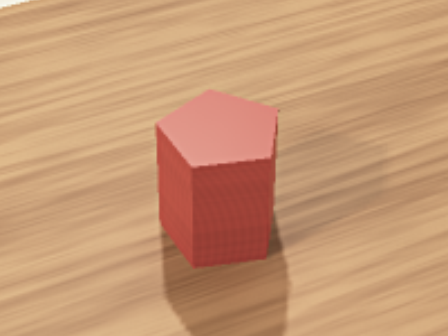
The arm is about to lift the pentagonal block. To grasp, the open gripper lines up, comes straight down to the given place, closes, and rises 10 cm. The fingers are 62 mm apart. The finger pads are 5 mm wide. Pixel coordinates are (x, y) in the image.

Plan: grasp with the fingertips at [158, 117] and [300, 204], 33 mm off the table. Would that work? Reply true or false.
true
